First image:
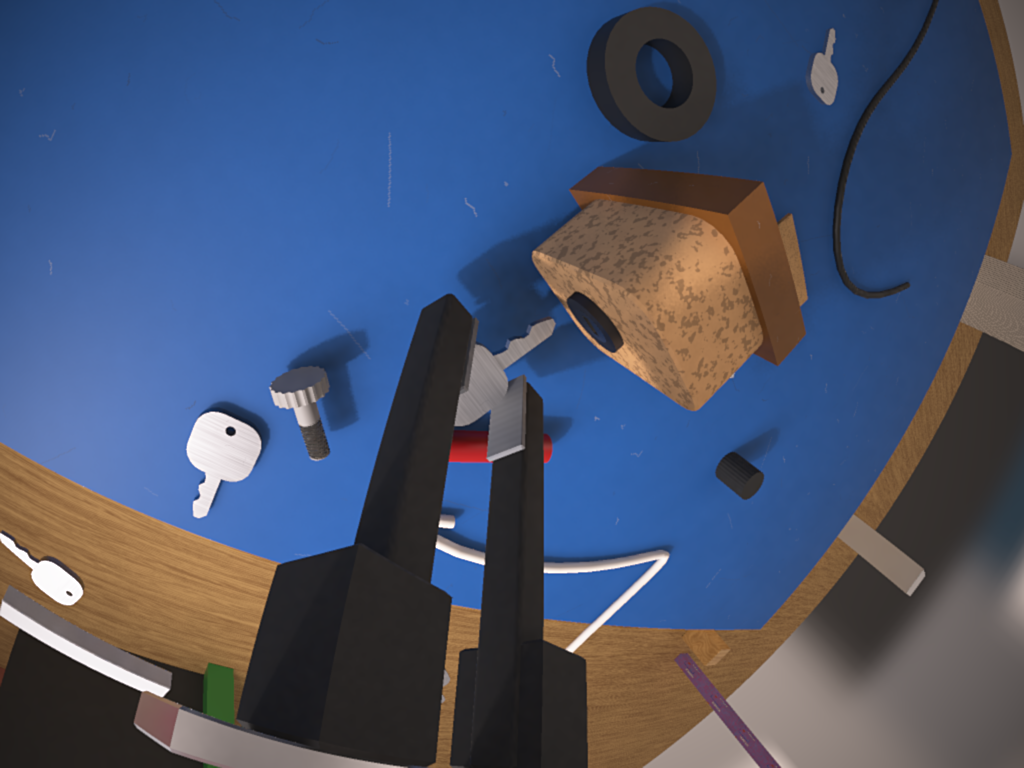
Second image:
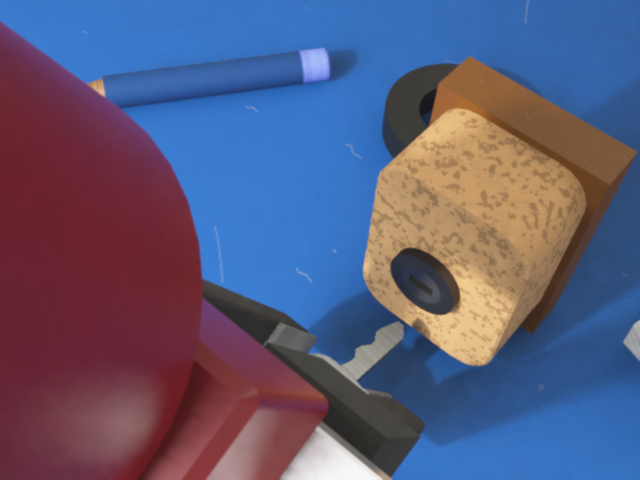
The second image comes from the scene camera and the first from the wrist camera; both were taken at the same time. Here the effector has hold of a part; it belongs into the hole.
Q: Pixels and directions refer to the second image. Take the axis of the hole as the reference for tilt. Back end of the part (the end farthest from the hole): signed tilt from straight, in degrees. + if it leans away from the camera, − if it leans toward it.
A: 3.2°

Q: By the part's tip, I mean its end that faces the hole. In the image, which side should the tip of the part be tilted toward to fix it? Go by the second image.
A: Left

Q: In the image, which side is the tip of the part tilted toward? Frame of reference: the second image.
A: Right

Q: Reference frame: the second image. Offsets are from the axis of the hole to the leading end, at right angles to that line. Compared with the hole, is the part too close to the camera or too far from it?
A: Too far

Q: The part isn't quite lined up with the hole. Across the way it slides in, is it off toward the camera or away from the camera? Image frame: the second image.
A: away

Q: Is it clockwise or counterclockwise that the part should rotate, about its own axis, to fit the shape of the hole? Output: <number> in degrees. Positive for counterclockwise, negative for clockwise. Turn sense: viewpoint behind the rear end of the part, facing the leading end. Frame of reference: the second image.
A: 0.2
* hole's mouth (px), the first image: [590, 325]
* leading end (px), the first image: [552, 319]
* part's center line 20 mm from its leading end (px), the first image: [503, 355]
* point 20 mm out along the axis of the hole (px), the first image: [541, 370]
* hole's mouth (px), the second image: [421, 285]
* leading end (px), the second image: [400, 325]
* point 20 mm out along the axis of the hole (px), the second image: [377, 331]
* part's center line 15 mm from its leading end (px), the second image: [365, 357]
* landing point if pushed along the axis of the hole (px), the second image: [411, 314]
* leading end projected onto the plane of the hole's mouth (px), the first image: [564, 309]
